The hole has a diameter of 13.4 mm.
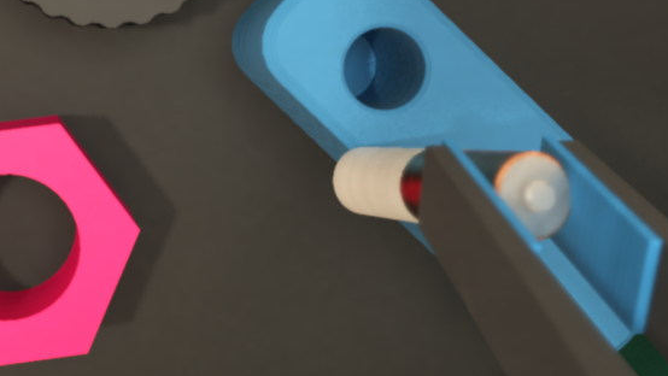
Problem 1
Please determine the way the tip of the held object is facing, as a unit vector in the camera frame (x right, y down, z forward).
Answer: [-0.22, 0.08, 0.97]
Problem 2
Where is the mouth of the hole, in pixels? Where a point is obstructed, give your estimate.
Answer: [386, 68]
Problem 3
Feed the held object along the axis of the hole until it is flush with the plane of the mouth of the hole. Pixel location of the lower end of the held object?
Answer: [359, 178]
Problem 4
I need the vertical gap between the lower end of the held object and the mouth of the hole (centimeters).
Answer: 0.21
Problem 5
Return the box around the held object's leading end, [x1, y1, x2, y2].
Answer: [333, 148, 392, 212]
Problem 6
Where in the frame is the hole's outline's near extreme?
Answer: [346, 58]
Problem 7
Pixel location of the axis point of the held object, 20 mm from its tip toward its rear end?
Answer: [429, 186]
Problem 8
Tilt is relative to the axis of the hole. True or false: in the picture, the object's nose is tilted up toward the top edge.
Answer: False
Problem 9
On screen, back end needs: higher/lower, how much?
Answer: Lower, 7°
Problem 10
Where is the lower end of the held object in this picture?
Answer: [363, 180]
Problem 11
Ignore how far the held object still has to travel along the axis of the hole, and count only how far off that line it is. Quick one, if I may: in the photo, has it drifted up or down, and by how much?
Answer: Down, 18.0 mm
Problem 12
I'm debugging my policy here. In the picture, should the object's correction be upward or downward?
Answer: Upward
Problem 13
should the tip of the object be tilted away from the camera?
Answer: yes
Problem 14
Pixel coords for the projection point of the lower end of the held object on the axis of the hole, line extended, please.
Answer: [390, 69]
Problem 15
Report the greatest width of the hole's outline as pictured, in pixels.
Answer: 84
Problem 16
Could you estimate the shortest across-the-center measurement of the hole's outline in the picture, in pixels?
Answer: 82
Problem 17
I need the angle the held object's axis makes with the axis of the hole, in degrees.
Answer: 11
